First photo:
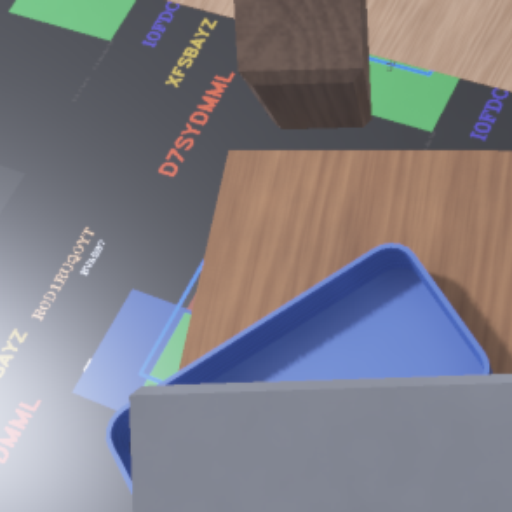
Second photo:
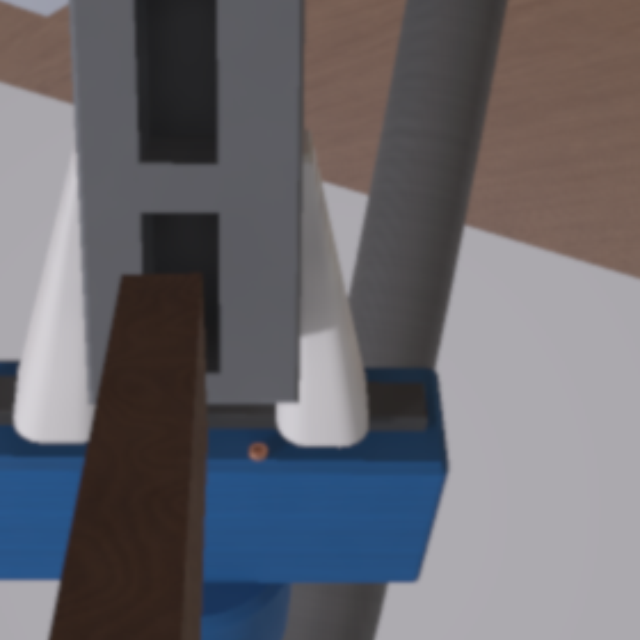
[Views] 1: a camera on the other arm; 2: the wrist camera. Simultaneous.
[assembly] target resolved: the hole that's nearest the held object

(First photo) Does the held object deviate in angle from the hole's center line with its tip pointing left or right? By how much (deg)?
Right, 1°

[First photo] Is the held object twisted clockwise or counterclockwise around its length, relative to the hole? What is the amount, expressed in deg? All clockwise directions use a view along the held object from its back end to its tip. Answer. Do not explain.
Counterclockwise, 1°

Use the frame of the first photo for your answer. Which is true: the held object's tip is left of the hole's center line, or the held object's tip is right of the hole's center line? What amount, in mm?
Left, 1.8 mm

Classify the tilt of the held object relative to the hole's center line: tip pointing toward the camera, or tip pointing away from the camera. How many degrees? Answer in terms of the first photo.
Away, 8°

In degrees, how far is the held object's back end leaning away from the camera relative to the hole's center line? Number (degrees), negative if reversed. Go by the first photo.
-8

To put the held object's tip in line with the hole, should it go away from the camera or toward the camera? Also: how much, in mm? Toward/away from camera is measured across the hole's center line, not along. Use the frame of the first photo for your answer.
Away, 2.0 mm

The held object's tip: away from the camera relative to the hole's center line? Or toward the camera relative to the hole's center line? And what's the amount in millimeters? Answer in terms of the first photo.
Toward, 2.0 mm
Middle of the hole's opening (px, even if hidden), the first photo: [338, 392]
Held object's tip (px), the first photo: [313, 108]
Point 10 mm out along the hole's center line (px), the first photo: [335, 311]
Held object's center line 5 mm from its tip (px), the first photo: [311, 65]
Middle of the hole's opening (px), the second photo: [181, 295]
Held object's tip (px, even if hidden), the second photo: [166, 355]
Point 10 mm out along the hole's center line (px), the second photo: [179, 307]
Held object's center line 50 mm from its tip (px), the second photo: [151, 499]
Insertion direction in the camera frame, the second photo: [-0.05, -0.38, 0.92]
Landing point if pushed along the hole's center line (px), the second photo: [173, 306]
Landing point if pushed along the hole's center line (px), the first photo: [323, 391]

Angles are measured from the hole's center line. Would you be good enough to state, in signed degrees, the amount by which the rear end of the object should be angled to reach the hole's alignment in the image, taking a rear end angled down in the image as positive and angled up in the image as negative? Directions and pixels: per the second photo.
-8°

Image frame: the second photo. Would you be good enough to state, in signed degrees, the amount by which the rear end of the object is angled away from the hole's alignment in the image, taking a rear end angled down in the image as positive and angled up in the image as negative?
+8°
